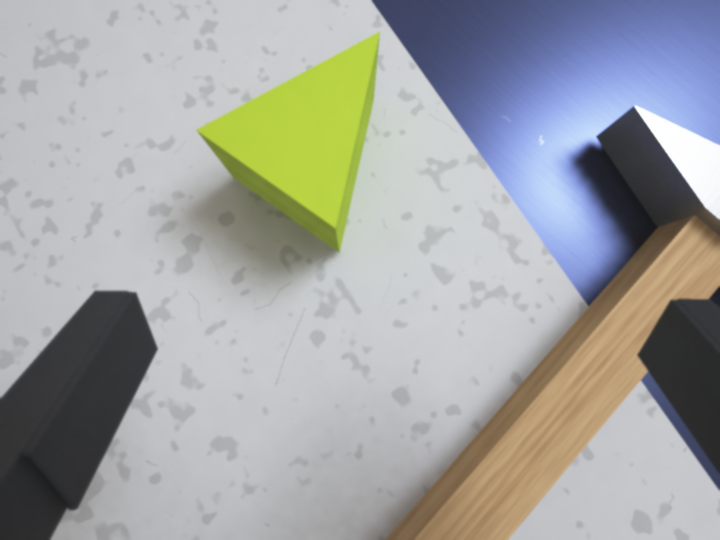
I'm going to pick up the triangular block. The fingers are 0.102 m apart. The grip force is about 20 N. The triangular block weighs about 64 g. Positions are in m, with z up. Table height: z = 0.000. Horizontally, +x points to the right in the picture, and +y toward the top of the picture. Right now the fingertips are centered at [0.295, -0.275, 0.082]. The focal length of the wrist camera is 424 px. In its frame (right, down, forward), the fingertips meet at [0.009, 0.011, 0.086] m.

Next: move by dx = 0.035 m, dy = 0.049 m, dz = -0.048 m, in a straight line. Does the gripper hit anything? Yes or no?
Yes

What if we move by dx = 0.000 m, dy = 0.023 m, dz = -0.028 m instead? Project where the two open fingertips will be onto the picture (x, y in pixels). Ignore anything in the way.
[203, 239] and [572, 245]

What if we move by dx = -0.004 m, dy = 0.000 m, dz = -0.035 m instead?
[193, 324] and [552, 328]

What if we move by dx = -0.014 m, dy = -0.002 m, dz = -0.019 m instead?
[125, 329] and [542, 334]

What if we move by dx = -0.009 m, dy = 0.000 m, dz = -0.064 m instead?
[208, 325] and [499, 329]

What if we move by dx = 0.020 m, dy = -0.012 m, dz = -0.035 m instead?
[277, 366] and [641, 371]

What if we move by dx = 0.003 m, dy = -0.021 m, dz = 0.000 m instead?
[158, 431] and [679, 436]
